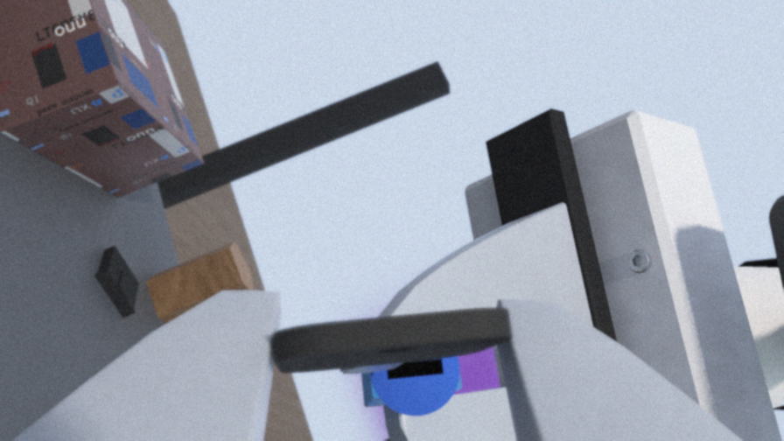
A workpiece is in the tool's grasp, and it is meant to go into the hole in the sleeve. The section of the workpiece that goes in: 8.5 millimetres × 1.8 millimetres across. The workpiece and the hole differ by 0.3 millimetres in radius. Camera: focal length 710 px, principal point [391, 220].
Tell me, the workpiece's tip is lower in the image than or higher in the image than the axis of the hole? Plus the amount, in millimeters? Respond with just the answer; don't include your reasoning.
0 mm

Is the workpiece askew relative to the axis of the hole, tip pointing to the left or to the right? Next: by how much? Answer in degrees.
1 degree left

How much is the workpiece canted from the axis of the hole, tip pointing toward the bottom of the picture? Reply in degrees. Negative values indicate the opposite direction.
-2

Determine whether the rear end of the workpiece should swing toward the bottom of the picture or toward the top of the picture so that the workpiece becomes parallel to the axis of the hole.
up

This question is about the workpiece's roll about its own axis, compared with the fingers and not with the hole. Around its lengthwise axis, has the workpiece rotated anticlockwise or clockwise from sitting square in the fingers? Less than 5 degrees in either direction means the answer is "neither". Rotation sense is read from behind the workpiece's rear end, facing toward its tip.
anticlockwise

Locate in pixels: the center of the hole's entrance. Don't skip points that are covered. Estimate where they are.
[415, 369]

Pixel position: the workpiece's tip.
[363, 367]

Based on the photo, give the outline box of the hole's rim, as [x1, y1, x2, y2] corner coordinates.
[386, 358, 443, 379]

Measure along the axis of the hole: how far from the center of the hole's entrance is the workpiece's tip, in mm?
Hard to tell when looking along the axis: about 0 to 10 mm. A look from the side would settle it.

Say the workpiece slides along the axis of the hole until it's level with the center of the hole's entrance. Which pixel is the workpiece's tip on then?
[363, 368]

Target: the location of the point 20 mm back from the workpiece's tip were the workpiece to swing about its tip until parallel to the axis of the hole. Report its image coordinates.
[371, 350]
